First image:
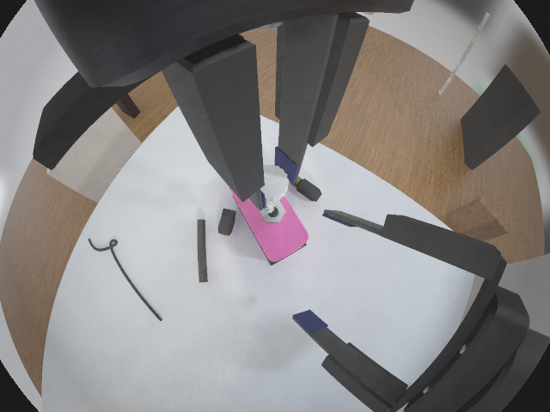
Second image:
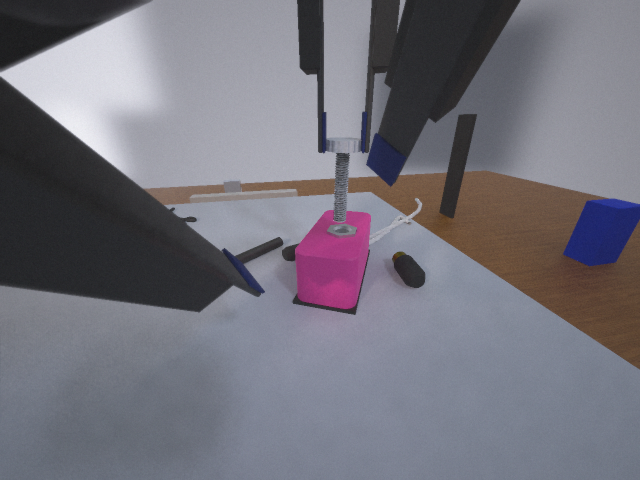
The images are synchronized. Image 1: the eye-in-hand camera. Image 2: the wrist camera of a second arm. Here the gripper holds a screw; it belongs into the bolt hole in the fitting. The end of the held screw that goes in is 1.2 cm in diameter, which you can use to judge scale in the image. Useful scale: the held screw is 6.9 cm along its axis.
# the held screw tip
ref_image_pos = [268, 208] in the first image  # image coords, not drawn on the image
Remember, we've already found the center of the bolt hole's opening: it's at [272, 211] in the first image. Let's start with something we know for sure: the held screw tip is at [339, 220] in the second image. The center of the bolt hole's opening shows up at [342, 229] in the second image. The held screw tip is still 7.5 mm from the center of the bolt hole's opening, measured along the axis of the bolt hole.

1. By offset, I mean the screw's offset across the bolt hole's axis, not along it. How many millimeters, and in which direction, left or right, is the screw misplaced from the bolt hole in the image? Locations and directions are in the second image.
2.5 mm, left
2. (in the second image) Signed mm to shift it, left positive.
-2.5 mm
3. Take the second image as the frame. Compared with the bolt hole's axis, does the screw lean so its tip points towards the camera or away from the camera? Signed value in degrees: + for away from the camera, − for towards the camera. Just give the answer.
2.1
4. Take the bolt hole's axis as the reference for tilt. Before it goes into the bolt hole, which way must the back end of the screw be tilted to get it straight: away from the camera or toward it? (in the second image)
The back end must be tilted 2.1° away from the camera.
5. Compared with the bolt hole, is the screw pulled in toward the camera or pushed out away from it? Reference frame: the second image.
Pushed out
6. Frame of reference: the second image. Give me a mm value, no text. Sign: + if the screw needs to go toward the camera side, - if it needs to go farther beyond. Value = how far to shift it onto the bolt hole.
3.7
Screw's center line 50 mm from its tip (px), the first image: [269, 190]
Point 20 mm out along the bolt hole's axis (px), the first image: [272, 205]
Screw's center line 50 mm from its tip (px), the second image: [342, 164]
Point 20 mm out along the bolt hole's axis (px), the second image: [342, 208]
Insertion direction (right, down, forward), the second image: [0.01, 0.90, 0.43]
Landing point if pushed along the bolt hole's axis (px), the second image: [339, 227]
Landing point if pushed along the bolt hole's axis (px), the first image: [268, 210]
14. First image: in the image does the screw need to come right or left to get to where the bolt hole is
right
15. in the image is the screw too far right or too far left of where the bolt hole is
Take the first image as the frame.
too far left
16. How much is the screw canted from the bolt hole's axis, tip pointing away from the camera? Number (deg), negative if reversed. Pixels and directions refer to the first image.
0.9
